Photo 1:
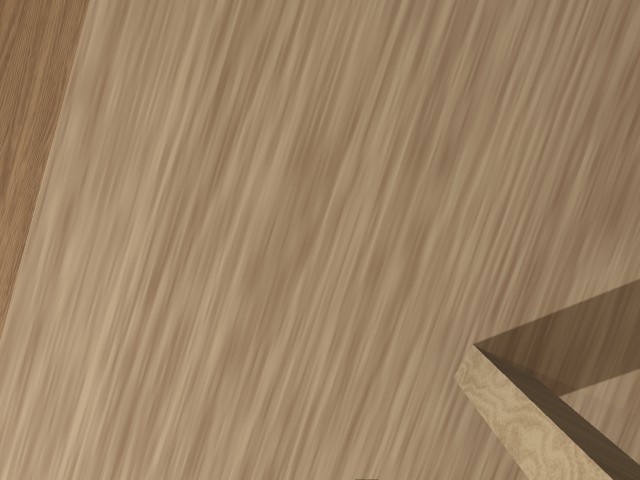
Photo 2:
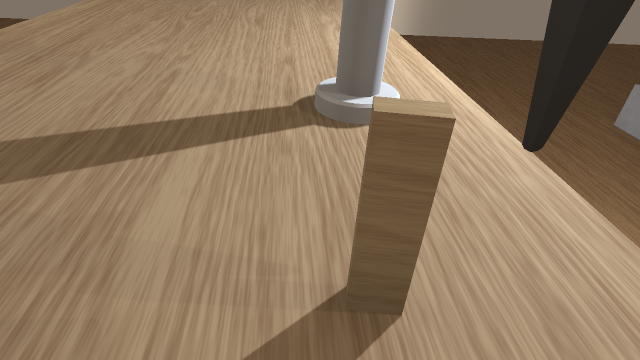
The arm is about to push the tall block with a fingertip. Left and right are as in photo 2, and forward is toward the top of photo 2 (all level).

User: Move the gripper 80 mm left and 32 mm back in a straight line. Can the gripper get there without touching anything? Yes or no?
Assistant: No
